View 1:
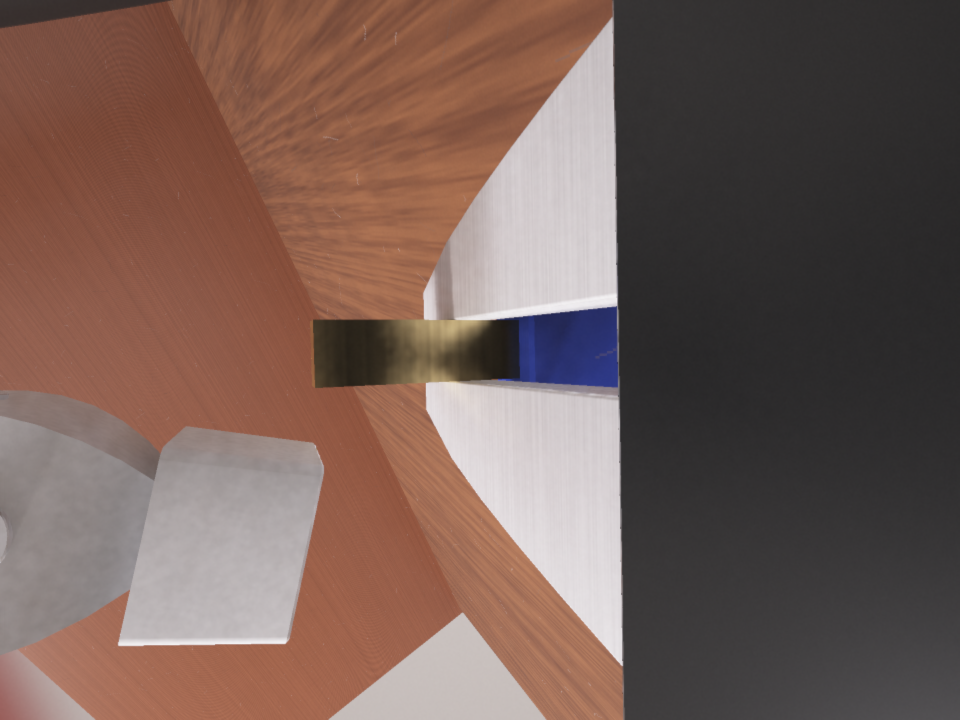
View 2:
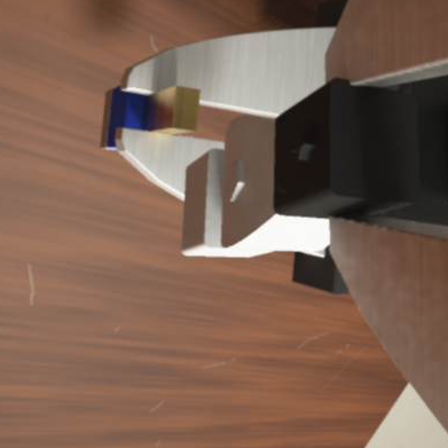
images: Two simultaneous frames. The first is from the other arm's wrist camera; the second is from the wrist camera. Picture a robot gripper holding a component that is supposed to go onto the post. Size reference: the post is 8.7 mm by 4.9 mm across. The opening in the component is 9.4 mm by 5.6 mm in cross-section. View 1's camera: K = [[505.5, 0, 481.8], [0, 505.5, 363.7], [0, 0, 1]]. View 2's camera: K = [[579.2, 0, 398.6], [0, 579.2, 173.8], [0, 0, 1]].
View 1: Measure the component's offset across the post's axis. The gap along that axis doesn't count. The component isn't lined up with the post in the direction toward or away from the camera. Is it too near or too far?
Too near
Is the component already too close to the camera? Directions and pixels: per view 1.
Yes
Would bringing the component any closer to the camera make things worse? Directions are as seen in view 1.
Yes
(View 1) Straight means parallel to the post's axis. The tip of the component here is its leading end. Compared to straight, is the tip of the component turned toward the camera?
No
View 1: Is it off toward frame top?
No
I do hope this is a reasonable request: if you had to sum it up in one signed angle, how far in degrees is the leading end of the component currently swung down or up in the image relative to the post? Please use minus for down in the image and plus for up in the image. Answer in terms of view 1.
-13°
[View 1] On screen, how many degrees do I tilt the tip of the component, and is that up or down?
13°, up
